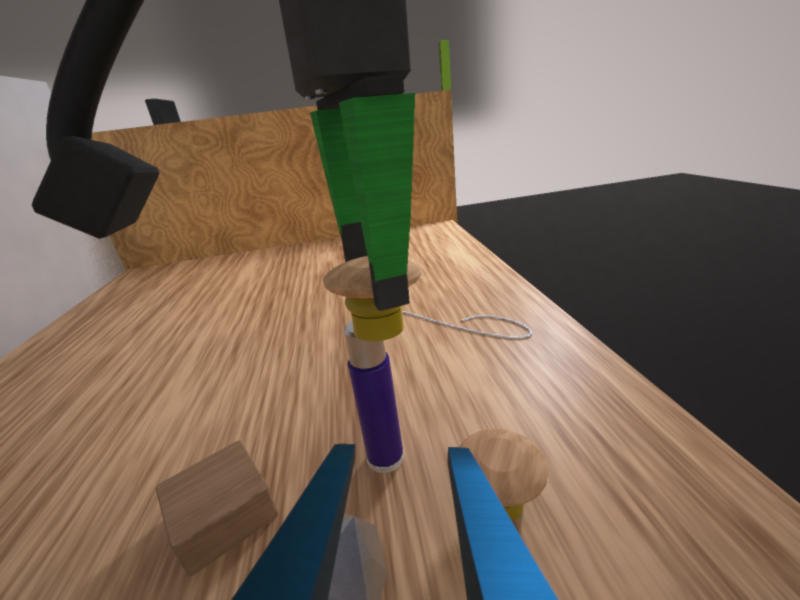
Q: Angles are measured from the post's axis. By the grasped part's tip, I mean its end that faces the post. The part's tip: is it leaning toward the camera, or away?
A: toward
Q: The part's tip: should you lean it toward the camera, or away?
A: away
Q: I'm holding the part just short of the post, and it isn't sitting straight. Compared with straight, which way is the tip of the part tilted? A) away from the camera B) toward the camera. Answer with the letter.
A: B
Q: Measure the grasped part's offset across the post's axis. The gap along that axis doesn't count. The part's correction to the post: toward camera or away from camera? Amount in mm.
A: Away from camera, 13.7 mm.
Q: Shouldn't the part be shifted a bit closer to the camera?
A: No
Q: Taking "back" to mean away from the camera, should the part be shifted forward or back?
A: back
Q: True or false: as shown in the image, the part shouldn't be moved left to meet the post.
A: False
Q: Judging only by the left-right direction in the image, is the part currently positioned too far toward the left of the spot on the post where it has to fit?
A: No
